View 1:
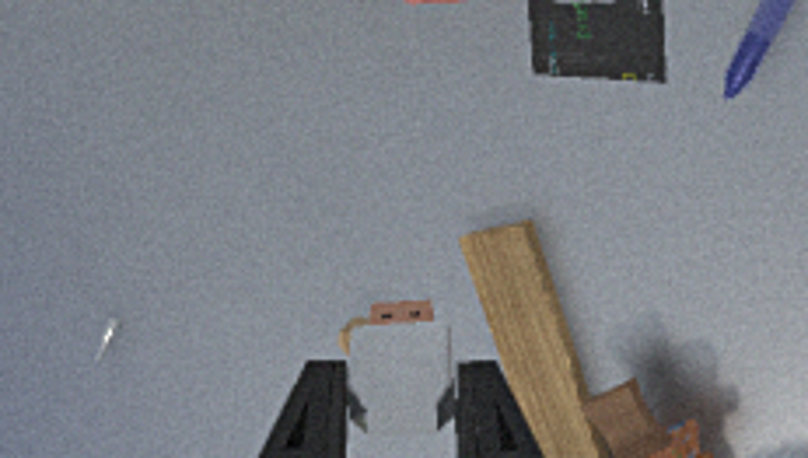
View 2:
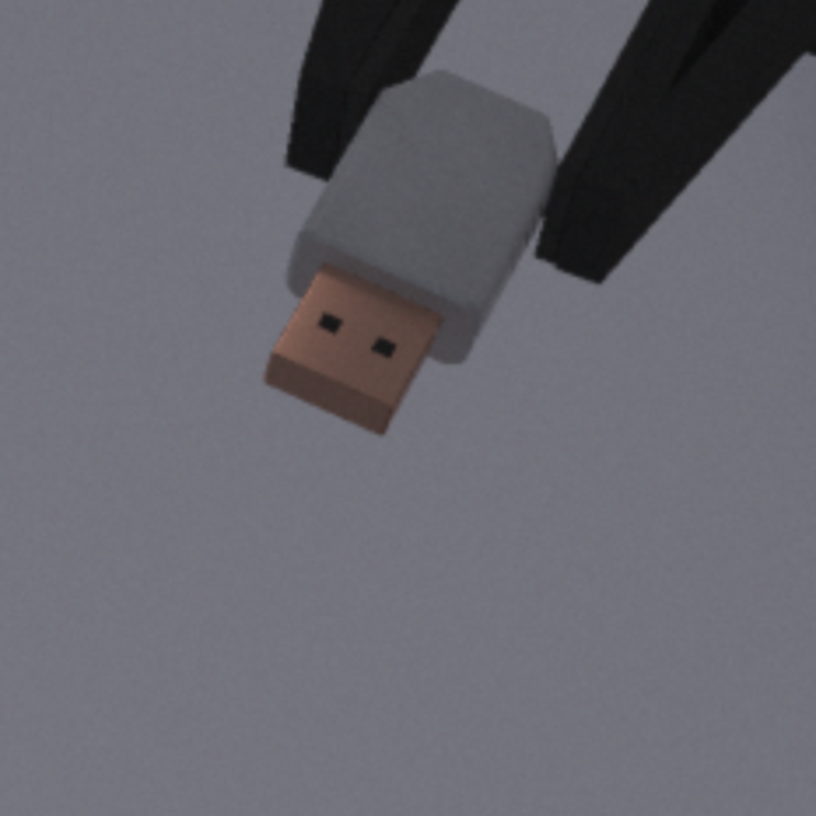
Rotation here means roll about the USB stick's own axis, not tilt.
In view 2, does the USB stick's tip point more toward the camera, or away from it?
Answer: Toward
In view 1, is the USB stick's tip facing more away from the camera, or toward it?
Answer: Away
